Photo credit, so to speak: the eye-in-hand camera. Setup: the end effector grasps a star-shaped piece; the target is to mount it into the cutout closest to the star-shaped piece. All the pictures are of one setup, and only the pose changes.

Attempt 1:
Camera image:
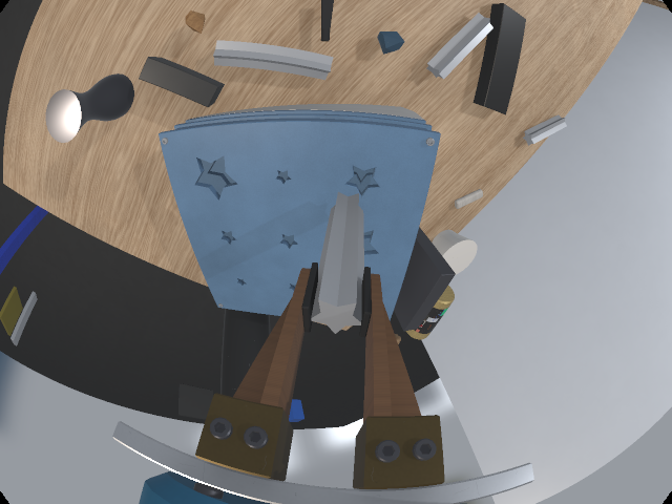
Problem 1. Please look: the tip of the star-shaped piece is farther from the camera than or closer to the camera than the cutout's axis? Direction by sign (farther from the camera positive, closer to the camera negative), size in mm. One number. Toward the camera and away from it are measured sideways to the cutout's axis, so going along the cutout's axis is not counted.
12.6
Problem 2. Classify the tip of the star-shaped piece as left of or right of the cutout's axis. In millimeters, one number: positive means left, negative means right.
8.8
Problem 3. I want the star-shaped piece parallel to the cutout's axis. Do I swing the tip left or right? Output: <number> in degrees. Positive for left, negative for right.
1
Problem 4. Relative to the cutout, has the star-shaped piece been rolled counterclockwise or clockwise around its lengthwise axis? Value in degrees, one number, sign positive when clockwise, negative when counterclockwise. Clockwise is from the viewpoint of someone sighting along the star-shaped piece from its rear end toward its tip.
0
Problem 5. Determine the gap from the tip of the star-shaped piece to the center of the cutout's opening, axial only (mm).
7.3

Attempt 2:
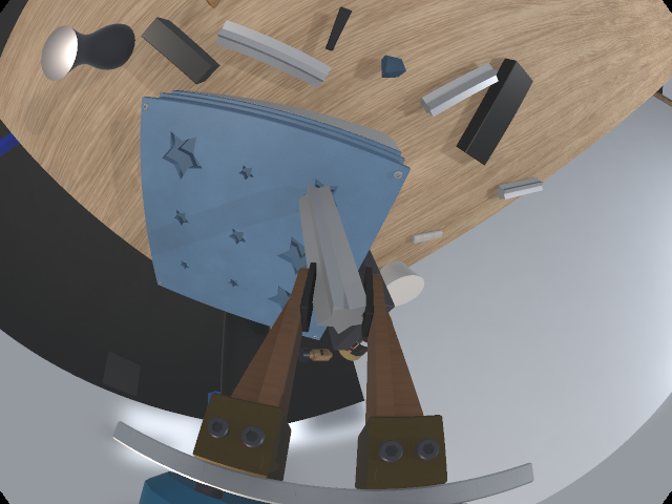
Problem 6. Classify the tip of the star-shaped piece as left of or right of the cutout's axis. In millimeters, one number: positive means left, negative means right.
3.4
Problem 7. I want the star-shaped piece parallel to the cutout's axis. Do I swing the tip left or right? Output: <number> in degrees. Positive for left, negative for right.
-16
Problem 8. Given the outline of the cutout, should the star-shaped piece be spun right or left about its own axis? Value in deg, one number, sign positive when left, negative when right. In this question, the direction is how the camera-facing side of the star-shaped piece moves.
-6
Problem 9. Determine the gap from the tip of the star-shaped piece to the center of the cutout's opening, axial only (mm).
2.9

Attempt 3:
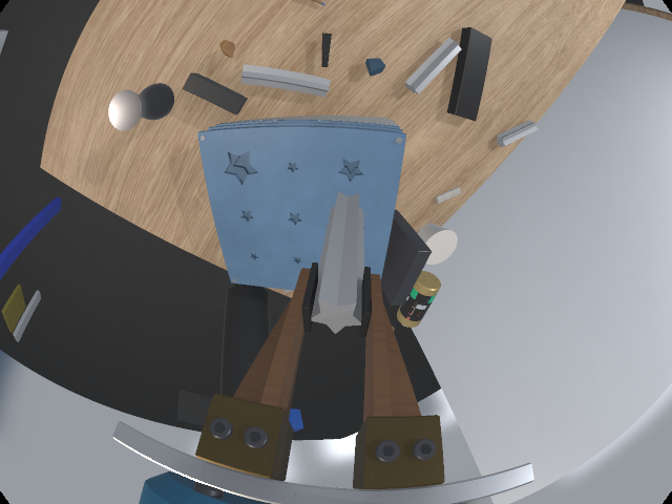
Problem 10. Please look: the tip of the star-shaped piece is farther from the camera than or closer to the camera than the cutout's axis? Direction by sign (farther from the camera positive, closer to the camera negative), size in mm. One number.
0.0
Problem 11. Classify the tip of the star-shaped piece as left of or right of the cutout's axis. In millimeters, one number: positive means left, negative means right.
0.0
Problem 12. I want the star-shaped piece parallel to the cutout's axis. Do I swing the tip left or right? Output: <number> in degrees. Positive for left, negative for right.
0
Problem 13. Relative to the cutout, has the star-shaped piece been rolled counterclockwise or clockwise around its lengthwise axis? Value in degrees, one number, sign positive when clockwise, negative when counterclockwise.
0
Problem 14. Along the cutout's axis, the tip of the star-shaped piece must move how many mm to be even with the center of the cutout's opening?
Unclear from this far: probably 55 to 77 mm. A closer look would help.

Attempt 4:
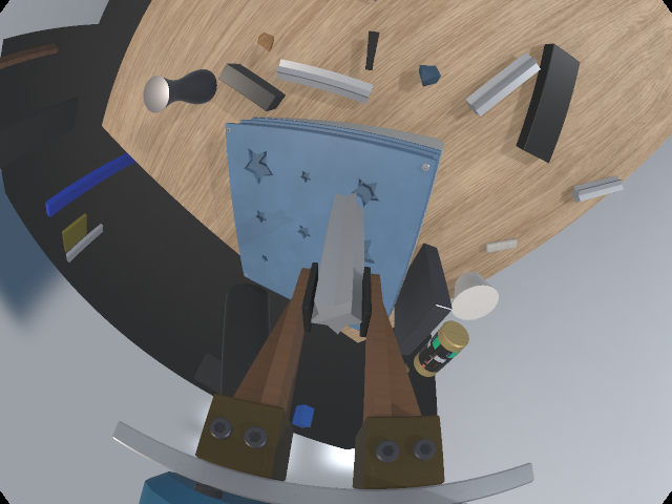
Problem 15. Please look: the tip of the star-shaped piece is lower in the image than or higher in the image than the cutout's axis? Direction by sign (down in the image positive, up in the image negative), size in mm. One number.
-1.5
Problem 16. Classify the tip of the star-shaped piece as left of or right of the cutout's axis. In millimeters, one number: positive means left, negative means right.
1.5
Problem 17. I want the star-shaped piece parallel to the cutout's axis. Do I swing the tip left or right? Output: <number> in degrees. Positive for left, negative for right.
-22
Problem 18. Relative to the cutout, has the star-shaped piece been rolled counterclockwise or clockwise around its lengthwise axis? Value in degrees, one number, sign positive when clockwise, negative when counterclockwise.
-10
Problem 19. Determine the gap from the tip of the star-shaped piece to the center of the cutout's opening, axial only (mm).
27.1

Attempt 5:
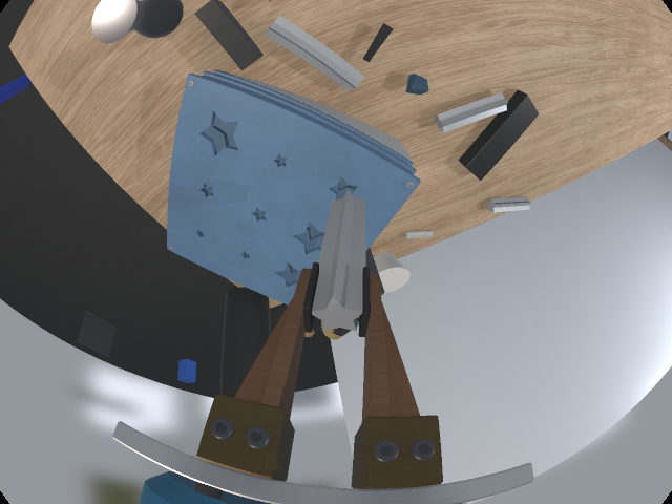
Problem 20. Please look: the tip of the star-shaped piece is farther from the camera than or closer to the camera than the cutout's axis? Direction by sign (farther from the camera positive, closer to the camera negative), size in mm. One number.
-5.5
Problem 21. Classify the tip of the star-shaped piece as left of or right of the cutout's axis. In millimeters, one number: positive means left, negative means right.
-4.8
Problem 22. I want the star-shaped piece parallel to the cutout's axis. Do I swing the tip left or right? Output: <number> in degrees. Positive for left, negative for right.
-1
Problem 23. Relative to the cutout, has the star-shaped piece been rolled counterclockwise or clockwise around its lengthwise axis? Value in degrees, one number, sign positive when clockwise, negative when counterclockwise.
1
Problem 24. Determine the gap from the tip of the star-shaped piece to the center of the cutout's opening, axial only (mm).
25.9
